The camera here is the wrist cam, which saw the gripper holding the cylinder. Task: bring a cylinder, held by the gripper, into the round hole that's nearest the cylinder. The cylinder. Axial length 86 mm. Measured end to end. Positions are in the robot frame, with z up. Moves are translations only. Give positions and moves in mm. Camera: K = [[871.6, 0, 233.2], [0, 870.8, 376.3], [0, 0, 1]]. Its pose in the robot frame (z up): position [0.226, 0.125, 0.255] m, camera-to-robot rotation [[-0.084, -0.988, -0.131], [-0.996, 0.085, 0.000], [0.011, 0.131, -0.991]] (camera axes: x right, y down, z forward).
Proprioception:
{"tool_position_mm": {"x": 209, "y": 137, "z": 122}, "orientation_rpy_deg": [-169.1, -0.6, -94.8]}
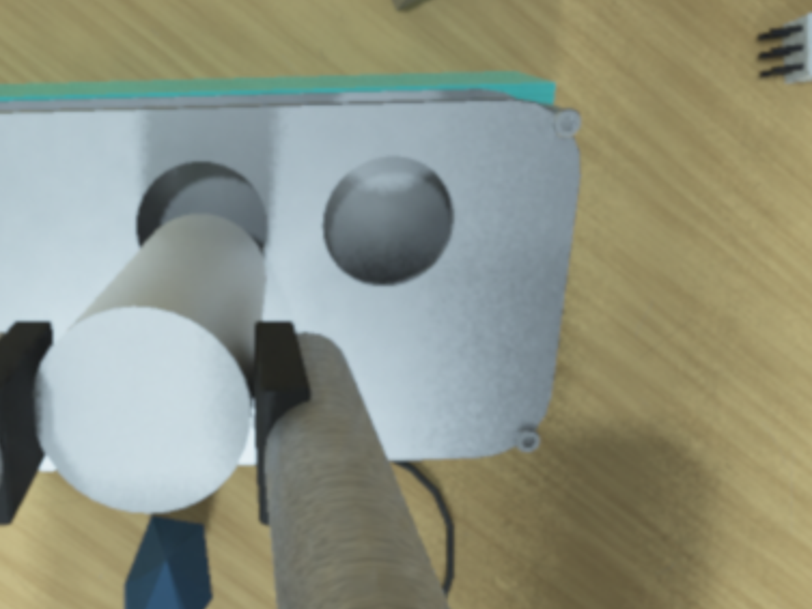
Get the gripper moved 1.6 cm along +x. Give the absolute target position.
{"x": 225, "y": 137, "z": 122}

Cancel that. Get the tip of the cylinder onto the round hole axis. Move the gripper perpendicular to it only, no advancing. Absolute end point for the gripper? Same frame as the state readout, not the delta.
{"x": 218, "y": 136, "z": 125}
